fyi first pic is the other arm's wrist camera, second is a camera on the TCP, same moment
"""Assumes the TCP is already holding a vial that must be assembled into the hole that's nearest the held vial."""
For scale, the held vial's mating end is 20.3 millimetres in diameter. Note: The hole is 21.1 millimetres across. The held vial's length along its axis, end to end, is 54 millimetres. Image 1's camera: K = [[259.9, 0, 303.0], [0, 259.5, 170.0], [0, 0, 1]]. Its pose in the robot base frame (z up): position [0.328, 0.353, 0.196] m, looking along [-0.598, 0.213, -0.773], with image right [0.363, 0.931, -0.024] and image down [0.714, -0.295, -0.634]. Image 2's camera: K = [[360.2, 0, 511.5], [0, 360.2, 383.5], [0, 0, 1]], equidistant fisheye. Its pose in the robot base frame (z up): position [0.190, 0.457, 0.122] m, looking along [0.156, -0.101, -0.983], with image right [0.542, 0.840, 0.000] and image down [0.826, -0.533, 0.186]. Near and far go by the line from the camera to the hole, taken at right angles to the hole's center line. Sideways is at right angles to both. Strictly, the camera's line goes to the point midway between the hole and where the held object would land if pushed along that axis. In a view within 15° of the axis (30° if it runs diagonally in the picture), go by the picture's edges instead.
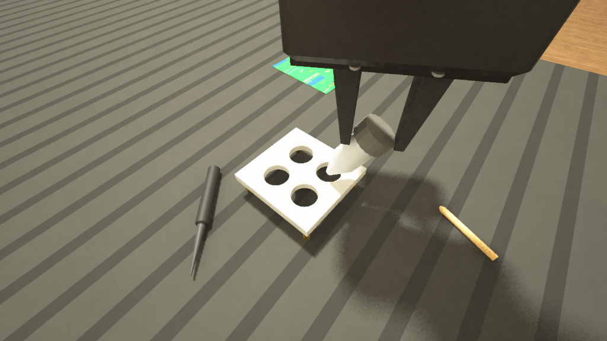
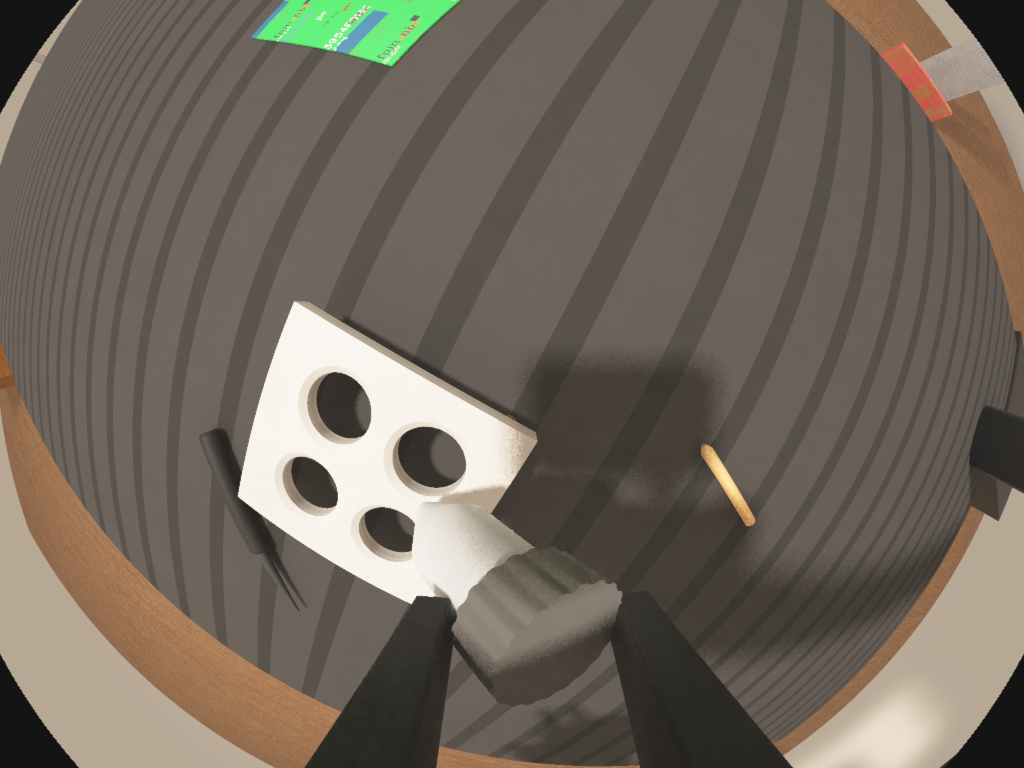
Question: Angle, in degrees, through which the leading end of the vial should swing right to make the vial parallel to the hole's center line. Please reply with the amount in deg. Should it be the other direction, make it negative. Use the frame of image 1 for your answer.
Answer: 34
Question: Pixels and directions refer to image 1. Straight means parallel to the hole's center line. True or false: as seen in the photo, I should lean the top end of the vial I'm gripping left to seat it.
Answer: True
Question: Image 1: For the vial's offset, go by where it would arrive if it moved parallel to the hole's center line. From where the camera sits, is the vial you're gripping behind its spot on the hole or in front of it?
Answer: In front
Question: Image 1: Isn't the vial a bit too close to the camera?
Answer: Yes
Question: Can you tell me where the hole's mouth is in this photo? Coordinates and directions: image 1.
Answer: [328, 170]
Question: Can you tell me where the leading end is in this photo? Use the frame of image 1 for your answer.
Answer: [328, 172]
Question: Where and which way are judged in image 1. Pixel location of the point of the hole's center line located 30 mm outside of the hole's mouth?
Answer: [331, 143]
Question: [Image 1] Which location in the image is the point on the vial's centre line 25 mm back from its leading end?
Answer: [350, 154]
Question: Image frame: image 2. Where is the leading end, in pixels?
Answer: [425, 510]
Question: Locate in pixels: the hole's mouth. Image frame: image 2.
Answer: [426, 465]
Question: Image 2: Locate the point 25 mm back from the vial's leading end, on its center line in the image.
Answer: [470, 560]
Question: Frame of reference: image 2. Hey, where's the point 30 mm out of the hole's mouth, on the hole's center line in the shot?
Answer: [394, 525]
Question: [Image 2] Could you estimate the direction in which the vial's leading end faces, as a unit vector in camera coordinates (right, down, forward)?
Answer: [-0.55, -0.12, 0.83]
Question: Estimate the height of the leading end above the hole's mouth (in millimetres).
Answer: 9
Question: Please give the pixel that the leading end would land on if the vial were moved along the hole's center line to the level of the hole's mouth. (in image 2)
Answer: [432, 495]
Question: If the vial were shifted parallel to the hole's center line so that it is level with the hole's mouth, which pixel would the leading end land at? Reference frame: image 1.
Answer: [328, 179]
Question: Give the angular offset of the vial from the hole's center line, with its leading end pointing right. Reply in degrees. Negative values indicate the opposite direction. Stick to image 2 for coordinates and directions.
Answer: -28
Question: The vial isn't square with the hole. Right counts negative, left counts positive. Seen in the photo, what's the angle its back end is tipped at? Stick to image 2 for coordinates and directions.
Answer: -28°
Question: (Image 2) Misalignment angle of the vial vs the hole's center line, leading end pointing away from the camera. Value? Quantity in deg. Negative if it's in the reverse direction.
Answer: 19
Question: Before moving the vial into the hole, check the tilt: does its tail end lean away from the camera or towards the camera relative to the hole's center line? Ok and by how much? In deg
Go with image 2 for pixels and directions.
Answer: 19° towards
